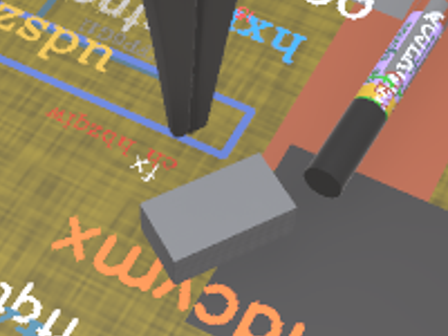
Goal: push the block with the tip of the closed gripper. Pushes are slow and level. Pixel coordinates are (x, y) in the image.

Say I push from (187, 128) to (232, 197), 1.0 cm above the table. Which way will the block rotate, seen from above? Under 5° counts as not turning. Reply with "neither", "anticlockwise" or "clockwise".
clockwise
